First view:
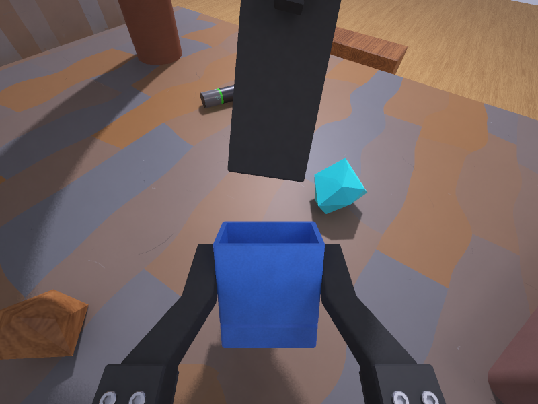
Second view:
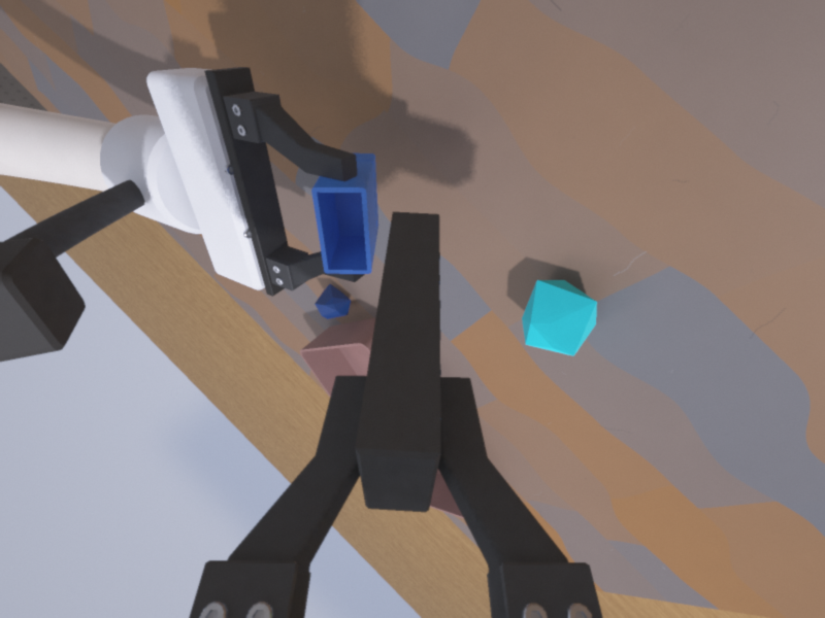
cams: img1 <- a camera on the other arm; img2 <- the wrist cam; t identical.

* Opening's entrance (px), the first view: [269, 232]
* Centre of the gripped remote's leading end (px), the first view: [266, 172]
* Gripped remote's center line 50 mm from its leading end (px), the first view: [282, 59]
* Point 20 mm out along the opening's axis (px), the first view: [269, 184]
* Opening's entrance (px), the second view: [343, 233]
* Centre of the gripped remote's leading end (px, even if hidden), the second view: [414, 251]
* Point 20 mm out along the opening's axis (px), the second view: [336, 256]
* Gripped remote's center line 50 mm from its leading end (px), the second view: [407, 349]
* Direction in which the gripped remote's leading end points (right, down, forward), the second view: [0.05, -0.71, 0.70]
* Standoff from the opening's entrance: 17.6 mm
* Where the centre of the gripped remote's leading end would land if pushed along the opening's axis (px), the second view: [414, 231]
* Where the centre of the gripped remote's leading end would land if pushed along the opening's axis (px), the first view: [266, 205]
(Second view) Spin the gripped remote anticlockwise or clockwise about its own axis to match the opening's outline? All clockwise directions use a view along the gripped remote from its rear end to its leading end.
Anticlockwise
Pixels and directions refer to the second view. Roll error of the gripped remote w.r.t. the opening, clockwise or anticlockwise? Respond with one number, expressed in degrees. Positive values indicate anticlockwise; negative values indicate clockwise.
-2
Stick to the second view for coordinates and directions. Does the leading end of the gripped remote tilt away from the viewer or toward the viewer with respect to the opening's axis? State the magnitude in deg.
Toward, 8°
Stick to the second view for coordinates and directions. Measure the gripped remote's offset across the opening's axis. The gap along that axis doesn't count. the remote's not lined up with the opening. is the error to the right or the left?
to the right
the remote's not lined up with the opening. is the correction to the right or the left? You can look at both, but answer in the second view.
to the left
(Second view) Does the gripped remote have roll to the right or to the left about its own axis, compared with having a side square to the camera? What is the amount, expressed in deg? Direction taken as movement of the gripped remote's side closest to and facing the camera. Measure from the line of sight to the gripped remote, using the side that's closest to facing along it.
Left, 1°
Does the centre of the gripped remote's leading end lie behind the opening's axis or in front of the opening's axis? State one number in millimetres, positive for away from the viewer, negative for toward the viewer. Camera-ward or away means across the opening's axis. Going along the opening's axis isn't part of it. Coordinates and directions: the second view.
-6.9
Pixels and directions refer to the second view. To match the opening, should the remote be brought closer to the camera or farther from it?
Farther
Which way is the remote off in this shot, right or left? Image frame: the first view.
It's off to the left.
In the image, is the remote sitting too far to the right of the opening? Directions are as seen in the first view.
No
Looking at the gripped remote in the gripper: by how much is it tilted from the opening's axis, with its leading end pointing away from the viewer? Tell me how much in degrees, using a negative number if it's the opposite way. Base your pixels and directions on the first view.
+3
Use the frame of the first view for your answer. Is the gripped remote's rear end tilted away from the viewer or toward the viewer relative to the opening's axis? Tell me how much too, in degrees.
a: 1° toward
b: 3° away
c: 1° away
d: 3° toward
d
